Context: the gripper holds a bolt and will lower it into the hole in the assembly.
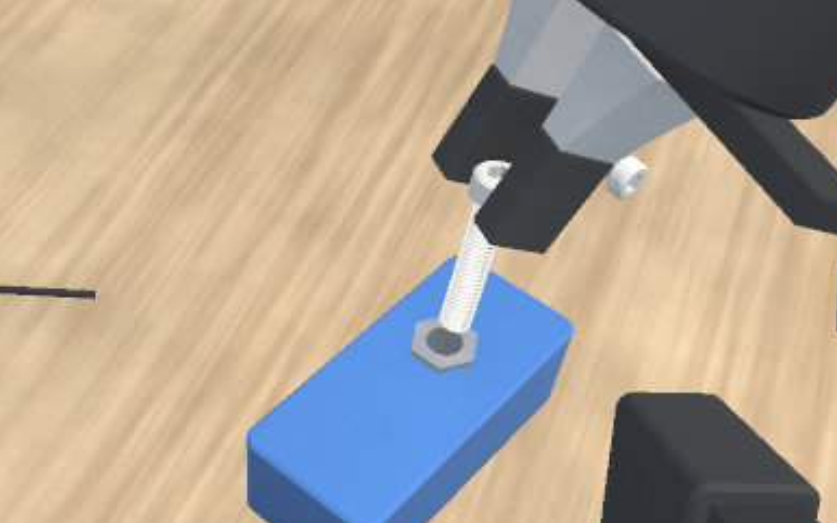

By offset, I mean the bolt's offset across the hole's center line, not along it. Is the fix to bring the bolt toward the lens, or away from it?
Toward the lens, 4 mm.

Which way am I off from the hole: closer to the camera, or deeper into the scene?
Deeper into the scene.

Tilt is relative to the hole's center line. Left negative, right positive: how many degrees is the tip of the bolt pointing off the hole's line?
-4.1°

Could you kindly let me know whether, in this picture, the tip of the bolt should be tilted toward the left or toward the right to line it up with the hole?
The tip should be tilted toward the right.

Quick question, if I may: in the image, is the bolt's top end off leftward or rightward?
It is off 4.1° rightward.

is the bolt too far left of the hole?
no

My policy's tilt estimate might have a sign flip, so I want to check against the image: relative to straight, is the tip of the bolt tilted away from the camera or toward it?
The tip is tilted toward the camera.

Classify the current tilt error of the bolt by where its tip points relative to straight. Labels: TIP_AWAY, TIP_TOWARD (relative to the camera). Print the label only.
TIP_TOWARD
